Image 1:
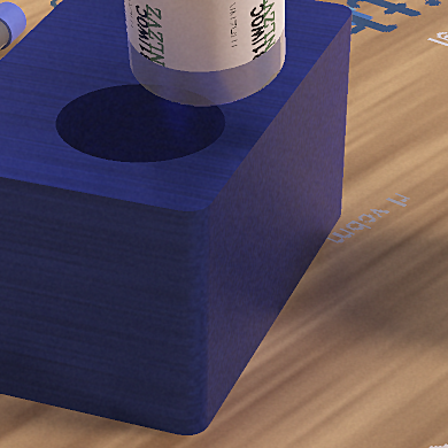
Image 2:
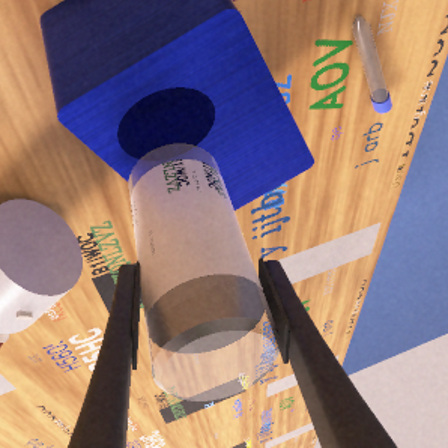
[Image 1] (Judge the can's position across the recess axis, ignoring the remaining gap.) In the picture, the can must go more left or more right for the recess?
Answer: More left
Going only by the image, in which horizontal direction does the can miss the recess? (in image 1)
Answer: Rightward
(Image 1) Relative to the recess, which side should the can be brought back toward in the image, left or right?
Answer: Left
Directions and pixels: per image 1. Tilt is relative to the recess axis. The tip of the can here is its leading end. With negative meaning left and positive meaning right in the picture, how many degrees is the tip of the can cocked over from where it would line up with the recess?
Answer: 3°
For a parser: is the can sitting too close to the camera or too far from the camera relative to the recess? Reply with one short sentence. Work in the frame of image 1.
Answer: It is too far from the camera.
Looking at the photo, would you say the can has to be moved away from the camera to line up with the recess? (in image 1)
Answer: No
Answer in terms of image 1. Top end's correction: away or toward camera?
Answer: away
